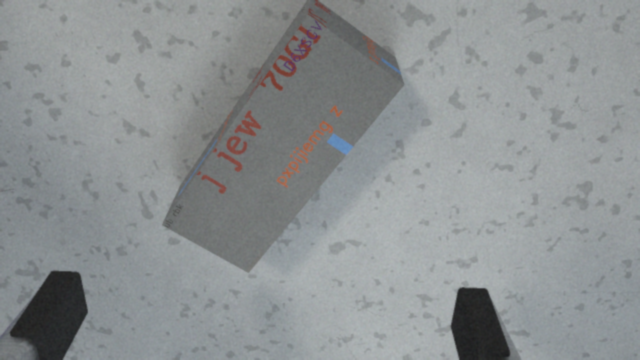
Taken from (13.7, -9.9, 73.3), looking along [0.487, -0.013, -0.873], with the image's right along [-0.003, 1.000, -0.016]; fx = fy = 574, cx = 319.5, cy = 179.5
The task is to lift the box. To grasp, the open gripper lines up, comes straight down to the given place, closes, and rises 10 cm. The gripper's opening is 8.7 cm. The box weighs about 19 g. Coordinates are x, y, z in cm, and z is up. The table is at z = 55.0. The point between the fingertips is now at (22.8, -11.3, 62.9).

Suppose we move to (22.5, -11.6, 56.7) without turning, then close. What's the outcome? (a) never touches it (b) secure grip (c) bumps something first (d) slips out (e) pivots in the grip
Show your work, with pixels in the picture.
Open fingertips: (143, 159) and (409, 171)
Their height above the table: 1.7 cm
Way in: clear.
The fingers overlap it by 0.9 cm from their tips.
Width at the pads: 4.5 cm
Once gripped, the pads press on it about 20° from head-on.
Weight: about 19 g
Center of mass: (278, 141), 0.8 cm horizontally from the middle of where it's gripped
The pads can hold that.
Answer: b

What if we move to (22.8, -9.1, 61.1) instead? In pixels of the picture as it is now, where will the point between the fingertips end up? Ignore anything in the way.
(357, 255)

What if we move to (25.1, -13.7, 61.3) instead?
(190, 323)

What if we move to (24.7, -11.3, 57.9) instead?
(286, 242)
